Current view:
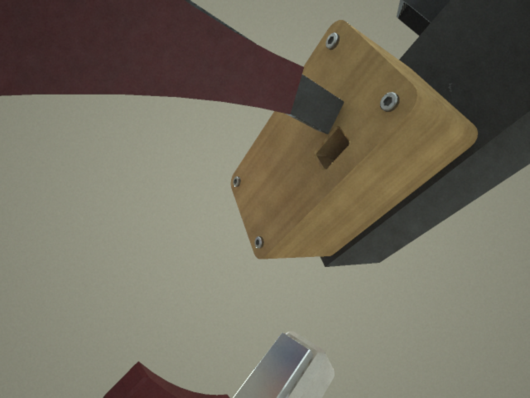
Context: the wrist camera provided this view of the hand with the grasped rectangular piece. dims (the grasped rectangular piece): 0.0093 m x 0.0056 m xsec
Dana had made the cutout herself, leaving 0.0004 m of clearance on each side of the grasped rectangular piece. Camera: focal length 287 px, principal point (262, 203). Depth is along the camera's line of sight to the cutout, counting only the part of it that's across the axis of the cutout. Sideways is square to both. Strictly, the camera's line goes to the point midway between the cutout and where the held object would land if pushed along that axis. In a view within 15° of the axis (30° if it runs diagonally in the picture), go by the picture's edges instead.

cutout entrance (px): (330, 148)
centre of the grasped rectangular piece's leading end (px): (329, 116)
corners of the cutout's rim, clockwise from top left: (337, 126), (349, 142), (324, 169), (314, 153)
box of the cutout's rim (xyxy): [314, 126, 349, 169]
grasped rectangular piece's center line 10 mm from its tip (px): (303, 101)
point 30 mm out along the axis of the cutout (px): (238, 121)
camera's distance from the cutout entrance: 8.3 cm
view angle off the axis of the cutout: 43°
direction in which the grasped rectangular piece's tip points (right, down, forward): [0.80, 0.23, 0.55]

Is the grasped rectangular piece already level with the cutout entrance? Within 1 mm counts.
yes
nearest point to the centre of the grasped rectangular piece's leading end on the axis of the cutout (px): (328, 147)
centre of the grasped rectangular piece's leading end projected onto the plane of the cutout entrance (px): (332, 117)
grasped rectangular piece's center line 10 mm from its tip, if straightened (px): (303, 106)

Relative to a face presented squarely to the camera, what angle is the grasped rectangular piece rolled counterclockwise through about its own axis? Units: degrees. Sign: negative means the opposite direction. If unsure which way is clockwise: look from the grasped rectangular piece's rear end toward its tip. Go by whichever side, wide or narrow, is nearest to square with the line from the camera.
9

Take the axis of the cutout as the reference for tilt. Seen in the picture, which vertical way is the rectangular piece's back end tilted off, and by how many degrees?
Up, 7°

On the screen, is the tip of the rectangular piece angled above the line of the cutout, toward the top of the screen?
No

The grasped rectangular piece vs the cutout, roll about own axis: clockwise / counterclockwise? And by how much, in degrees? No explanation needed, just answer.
26° counterclockwise

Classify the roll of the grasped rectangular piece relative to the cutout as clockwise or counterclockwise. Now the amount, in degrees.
26° counterclockwise

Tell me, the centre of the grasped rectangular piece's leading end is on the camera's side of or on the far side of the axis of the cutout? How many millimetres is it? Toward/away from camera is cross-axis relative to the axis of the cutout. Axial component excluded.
3.8 mm to the far side

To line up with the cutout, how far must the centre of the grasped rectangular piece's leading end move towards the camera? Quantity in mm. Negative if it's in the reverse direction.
3.8

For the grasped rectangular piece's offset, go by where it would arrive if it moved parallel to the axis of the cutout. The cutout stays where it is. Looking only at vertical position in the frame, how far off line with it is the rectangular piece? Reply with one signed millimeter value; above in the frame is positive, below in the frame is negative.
+7.9 mm

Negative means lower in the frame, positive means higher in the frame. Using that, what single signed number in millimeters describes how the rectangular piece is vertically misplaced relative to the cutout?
+7.9 mm
